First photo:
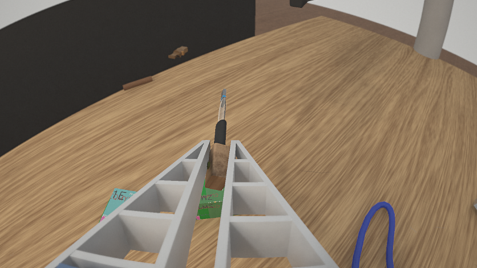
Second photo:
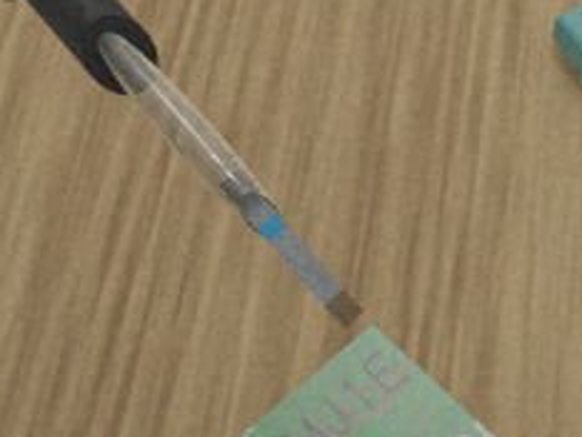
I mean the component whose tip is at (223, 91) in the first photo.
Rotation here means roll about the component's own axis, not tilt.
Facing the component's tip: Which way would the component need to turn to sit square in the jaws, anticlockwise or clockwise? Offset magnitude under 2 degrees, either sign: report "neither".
clockwise

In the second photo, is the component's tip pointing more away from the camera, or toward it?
toward

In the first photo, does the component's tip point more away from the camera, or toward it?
away

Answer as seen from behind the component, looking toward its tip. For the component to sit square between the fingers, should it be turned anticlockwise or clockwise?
anticlockwise
